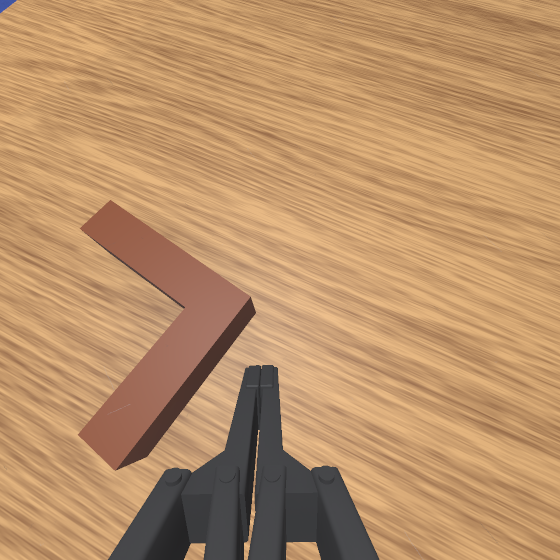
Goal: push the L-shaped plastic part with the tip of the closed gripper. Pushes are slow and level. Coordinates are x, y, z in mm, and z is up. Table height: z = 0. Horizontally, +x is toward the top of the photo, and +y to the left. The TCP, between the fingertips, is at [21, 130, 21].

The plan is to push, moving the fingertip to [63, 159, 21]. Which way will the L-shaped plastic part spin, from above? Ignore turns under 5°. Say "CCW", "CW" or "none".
CCW

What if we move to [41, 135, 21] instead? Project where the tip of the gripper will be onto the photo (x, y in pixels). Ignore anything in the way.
[252, 342]
